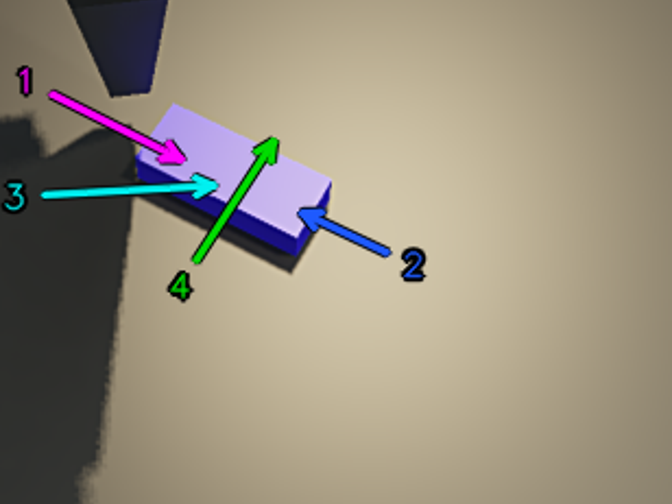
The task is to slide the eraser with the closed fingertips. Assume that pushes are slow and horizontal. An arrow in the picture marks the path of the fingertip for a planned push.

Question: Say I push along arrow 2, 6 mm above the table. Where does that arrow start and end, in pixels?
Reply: From (386, 252) to (302, 212)

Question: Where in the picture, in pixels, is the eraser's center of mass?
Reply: (233, 178)

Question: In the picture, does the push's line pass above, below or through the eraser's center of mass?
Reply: Through it

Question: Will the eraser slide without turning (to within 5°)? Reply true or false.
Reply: true
